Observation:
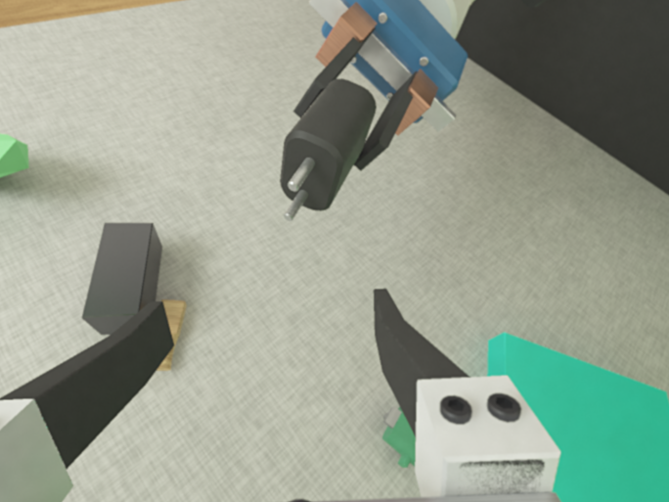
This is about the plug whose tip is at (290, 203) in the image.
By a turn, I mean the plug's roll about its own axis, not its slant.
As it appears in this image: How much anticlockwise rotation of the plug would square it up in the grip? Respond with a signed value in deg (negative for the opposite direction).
-22
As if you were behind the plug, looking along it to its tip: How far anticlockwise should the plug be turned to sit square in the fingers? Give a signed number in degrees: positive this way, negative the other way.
22
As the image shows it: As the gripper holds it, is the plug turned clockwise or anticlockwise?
anticlockwise
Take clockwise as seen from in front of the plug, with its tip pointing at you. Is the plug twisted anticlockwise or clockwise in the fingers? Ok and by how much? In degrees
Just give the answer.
anticlockwise, 22°
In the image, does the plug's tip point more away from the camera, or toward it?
toward
